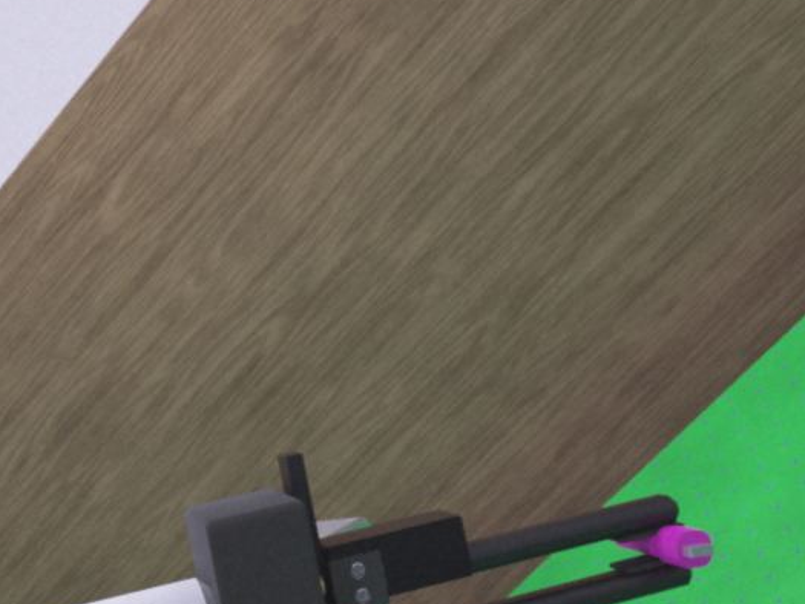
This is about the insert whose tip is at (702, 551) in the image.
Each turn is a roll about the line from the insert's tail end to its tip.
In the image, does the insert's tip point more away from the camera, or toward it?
toward
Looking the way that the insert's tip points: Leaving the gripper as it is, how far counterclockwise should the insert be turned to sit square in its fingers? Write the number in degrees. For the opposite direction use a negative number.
-6
